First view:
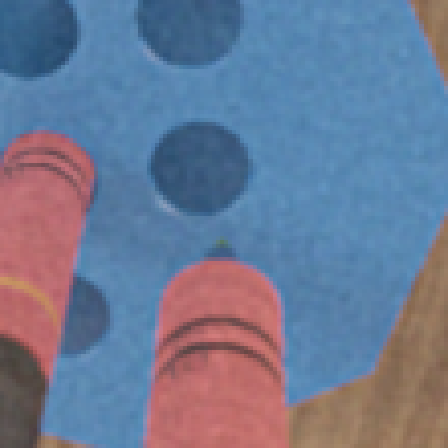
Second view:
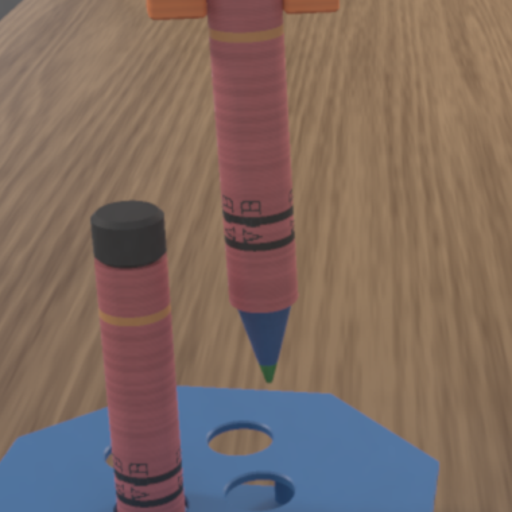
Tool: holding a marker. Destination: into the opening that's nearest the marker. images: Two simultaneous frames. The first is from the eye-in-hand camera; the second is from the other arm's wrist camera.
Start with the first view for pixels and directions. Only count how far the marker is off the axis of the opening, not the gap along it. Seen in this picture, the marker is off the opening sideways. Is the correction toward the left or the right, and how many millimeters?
Toward the left, 2.7 mm
